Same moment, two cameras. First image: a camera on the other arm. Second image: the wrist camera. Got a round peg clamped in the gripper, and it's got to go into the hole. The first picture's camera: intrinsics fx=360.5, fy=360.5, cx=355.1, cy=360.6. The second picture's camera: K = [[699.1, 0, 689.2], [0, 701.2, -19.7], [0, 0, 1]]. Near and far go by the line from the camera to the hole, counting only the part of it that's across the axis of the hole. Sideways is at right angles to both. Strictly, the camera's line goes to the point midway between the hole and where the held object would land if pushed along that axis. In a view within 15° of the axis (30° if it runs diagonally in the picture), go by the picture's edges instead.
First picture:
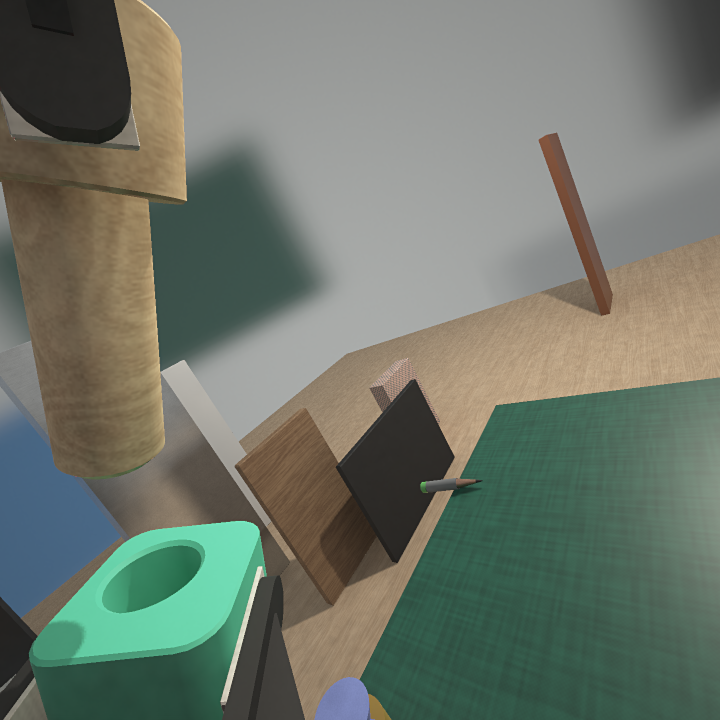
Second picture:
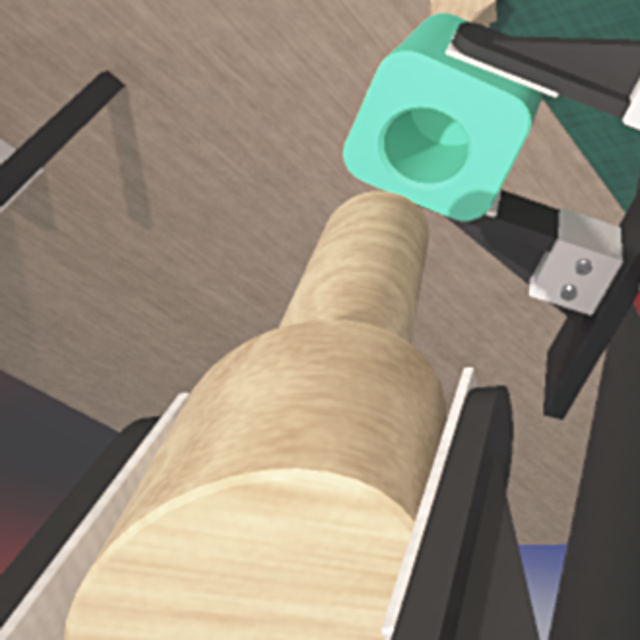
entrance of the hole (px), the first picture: (153, 571)
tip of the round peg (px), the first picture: (114, 457)
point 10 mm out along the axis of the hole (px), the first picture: (143, 526)
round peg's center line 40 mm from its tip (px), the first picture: (86, 227)
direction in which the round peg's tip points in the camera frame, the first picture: [-0.11, 0.94, 0.32]
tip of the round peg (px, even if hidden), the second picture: (379, 231)
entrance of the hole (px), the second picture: (424, 148)
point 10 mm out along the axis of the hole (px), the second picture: (408, 174)
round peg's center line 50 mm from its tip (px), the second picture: (306, 466)
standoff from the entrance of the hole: 25.1 mm
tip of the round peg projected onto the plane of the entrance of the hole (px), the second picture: (426, 157)
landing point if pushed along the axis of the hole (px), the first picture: (141, 576)
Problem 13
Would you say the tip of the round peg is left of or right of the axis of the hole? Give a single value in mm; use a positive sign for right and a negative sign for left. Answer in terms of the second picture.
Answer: +1.2
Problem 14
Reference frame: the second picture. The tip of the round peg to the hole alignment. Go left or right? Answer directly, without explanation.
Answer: left
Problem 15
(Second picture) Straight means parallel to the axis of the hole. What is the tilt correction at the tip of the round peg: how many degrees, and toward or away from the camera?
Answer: 13° toward the camera
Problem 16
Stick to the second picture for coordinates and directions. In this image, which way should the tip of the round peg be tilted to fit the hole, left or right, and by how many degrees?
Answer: Right, 8 degrees
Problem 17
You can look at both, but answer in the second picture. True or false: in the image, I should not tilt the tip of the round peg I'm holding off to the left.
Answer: True
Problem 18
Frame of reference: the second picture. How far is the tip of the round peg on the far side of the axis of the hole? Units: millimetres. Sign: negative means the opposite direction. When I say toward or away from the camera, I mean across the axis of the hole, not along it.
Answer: +1.7
